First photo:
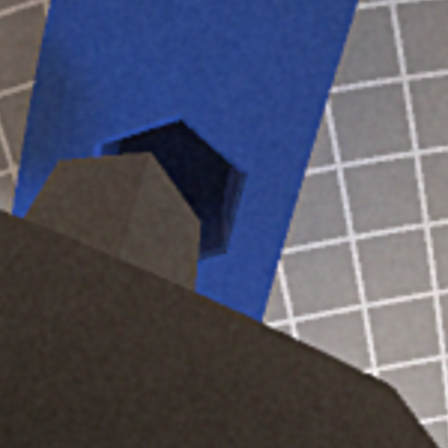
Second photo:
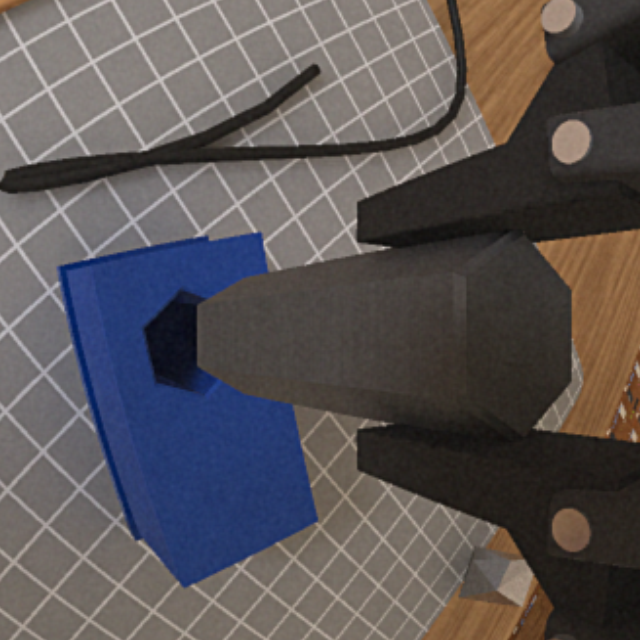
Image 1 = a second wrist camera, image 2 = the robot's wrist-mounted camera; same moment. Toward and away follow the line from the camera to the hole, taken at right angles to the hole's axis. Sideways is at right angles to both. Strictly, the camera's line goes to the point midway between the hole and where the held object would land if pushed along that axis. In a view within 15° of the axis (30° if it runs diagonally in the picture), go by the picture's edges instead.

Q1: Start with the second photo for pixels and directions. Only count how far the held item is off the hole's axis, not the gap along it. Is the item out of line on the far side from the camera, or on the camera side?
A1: On the far side from the camera, 5.3 mm.
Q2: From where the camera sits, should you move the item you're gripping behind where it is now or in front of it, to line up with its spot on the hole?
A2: In front
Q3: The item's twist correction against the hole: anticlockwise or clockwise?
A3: The twist correction is anticlockwise.
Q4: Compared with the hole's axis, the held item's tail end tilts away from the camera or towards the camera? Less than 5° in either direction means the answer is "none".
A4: none
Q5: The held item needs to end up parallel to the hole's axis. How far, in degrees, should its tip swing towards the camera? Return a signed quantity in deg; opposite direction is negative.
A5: 3
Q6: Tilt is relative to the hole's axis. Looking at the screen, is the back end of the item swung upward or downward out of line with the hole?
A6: upward
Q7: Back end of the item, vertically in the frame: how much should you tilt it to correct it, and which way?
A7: 4°, down
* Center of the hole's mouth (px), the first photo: (162, 197)
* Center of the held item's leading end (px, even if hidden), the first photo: (112, 226)
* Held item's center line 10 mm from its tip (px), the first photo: (104, 249)
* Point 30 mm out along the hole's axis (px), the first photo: (147, 245)
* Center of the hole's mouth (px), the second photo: (194, 343)
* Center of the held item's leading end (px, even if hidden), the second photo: (242, 335)
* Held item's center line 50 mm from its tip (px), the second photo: (359, 335)
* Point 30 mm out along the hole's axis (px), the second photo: (242, 355)
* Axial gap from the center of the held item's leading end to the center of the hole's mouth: 17.5 mm
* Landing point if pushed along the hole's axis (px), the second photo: (214, 331)
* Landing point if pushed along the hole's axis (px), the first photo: (124, 200)
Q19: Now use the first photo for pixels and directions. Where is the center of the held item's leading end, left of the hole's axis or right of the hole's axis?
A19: Left
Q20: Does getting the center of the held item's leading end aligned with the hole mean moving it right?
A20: Yes
